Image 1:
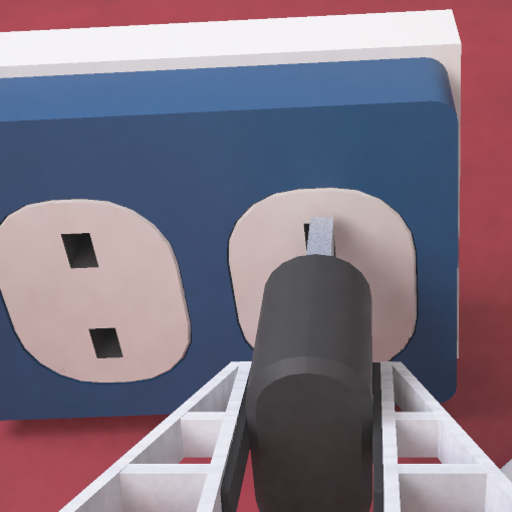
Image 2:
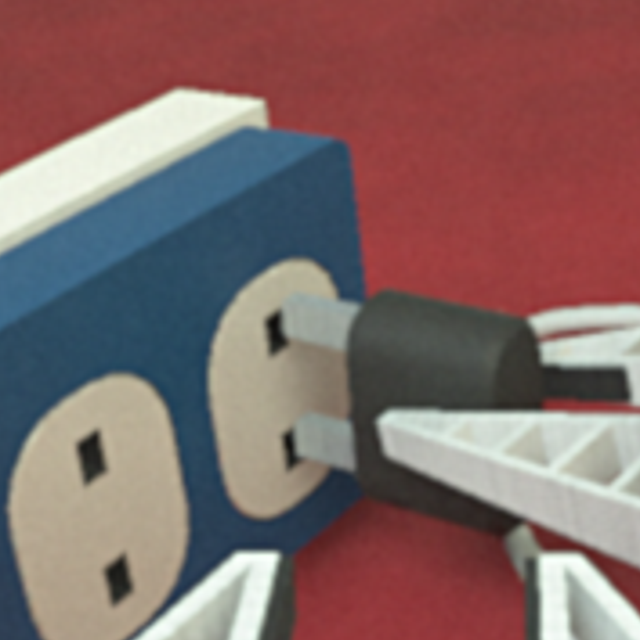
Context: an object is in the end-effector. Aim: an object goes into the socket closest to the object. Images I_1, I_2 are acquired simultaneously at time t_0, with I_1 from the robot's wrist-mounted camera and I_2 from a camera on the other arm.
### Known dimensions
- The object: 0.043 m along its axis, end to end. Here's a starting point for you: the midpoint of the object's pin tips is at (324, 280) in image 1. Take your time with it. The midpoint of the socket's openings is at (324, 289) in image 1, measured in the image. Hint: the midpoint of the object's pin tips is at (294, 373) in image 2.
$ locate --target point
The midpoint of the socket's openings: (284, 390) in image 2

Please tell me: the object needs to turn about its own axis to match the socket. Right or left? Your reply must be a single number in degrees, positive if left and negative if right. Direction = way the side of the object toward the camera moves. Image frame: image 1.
+3
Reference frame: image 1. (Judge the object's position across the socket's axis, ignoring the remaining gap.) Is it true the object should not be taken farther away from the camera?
No
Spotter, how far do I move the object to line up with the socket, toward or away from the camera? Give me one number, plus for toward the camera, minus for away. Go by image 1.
-3.7 mm
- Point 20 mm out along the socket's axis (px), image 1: (319, 359)
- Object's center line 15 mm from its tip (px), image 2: (368, 392)
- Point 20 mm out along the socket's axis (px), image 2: (382, 416)
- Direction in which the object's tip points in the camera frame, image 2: [-0.86, -0.18, 0.49]
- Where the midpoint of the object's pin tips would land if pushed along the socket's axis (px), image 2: (283, 371)
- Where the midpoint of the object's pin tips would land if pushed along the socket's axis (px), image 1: (324, 273)
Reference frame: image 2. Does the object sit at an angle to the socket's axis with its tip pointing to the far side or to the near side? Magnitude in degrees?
0°
